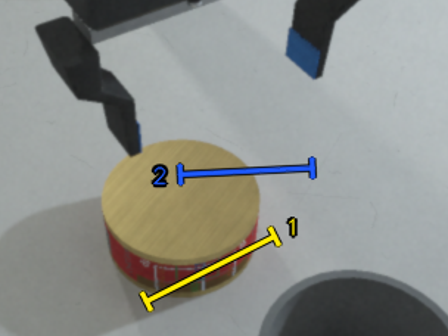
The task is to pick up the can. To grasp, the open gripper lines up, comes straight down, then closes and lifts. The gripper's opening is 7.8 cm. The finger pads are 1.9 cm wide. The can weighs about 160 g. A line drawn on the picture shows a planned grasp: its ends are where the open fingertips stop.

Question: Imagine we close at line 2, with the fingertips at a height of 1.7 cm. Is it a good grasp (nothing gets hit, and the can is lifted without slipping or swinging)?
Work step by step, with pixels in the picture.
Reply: Open fingertips: [180, 174] and [312, 168]
Way in: a finger hits the can at [179, 166].
Answer: No.
